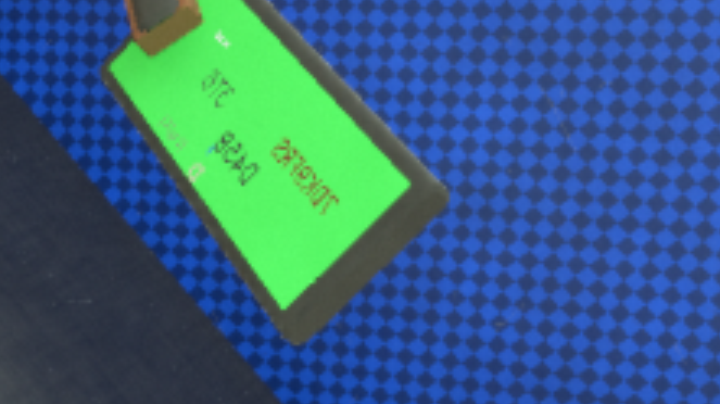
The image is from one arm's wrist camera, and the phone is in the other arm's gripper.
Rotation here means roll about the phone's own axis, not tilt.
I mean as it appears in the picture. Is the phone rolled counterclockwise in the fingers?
yes
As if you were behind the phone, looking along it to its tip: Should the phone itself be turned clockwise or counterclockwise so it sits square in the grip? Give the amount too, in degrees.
counterclockwise, 6.6°
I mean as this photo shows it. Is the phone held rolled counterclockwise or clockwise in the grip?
counterclockwise
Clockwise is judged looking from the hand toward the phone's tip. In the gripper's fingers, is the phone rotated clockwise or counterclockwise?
clockwise
